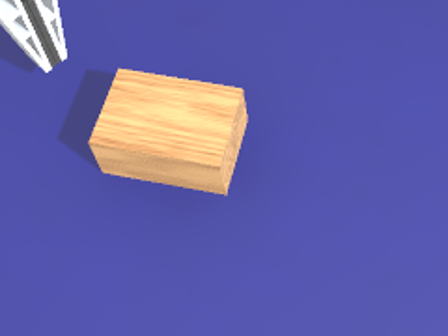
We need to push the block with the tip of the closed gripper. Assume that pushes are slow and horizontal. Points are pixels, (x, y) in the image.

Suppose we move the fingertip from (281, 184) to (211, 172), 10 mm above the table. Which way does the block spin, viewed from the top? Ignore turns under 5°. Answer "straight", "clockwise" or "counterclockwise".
clockwise
